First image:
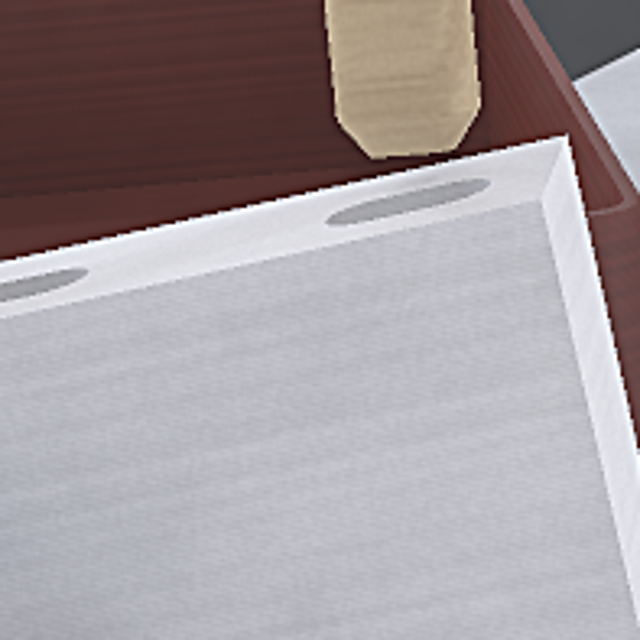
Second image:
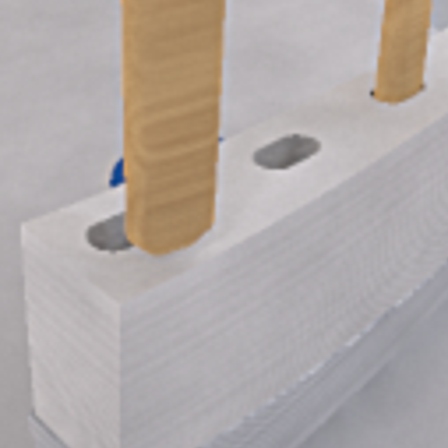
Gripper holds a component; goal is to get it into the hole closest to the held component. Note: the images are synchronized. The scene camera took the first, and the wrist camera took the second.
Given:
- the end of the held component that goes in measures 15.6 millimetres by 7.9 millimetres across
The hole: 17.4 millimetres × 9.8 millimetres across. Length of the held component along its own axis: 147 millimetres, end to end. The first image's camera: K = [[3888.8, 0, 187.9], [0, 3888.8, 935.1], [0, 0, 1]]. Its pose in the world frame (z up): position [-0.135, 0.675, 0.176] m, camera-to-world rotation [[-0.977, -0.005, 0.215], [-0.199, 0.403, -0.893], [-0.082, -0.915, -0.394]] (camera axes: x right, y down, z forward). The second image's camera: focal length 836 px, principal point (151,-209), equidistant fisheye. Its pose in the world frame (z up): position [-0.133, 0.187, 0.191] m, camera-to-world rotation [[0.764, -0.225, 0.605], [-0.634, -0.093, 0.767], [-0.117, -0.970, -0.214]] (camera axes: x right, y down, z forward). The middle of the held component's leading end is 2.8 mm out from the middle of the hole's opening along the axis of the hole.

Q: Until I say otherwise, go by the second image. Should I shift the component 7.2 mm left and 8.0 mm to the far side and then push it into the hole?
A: Not yet. Swing the component's tail end 9 deg to the far side, pivoting on its leading end. Turn it 16 deg counterclockwise, as seen from its tail end. Then make that move, and push it straight in.
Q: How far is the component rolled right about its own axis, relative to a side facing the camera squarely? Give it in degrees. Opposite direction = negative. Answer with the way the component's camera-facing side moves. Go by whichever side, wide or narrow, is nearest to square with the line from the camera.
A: 26
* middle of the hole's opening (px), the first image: (407,202)
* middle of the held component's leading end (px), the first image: (412,152)
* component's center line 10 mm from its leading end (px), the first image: (402,54)
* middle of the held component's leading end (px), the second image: (170,242)
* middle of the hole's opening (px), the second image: (129,228)
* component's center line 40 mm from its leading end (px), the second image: (173,52)
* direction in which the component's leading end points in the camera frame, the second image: [0.00, 0.97, 0.26]
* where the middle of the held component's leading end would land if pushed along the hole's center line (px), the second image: (169,254)
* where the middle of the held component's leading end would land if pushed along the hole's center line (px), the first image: (419,178)
